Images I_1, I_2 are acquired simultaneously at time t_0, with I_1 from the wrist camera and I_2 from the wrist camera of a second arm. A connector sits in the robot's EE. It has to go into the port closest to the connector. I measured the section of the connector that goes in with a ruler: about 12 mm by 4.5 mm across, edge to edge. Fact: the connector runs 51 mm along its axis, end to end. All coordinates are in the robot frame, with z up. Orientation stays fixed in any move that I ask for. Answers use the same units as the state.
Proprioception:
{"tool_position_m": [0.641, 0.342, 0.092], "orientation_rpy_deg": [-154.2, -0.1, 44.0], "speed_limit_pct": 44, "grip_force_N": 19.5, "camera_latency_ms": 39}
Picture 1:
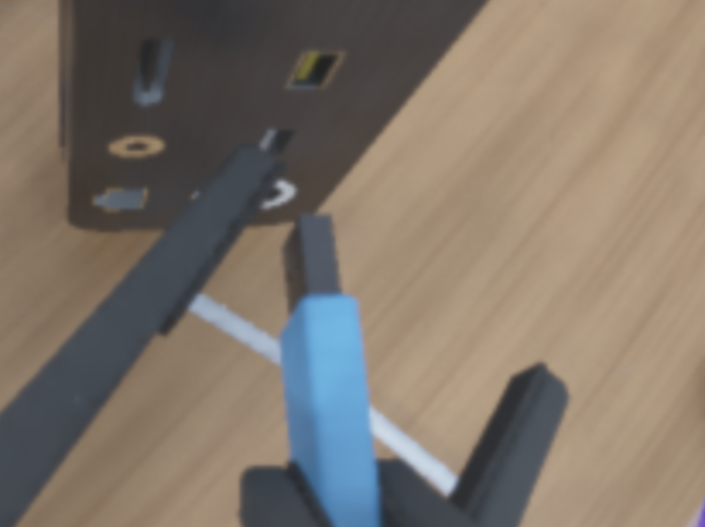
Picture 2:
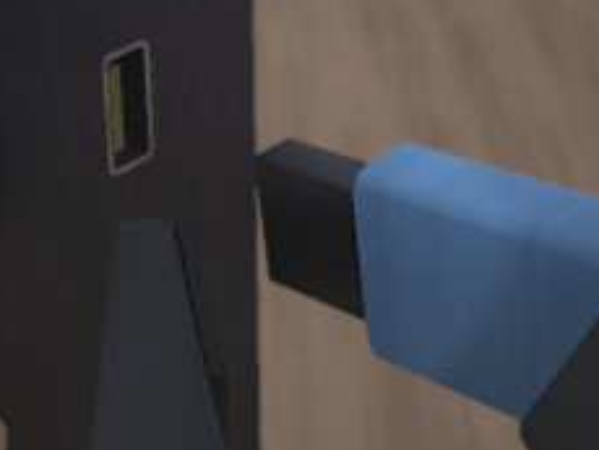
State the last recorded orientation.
[-154.2, -0.1, 44.0]
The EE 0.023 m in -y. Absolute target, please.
[0.641, 0.319, 0.092]
